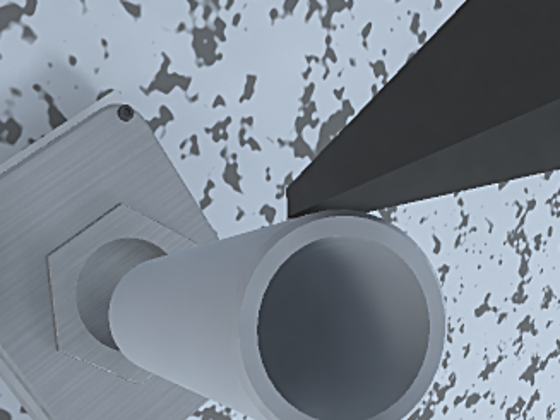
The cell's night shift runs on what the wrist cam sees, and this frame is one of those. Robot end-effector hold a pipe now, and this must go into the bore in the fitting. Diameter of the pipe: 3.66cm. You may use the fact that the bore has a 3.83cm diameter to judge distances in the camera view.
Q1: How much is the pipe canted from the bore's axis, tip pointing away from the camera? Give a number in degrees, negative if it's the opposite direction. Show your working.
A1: If it were straight, the pipe would be seen about 23° from end-on
It's seen about 12° from end-on
Its back end leans 23 - 12 = 11° closer to the camera, so its tip points farther from the camera
=> 11
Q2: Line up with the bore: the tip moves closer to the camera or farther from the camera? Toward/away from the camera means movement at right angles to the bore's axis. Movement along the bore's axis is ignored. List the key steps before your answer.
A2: Tip at [166, 315], bore at [131, 295]
Gap along the axis ≈ 20.0 mm
Pushed straight in, it lands at [144, 313]
Its miss has a component of 13.7 px farther from the camera
Scale that way ≈ 2.79 px/mm
Offset = 13.7 / 2.79 = 4.9 mm
=> Closer
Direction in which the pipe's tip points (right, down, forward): [-0.29, -0.07, 0.96]
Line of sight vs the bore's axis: 20°
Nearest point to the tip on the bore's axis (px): [153, 296]
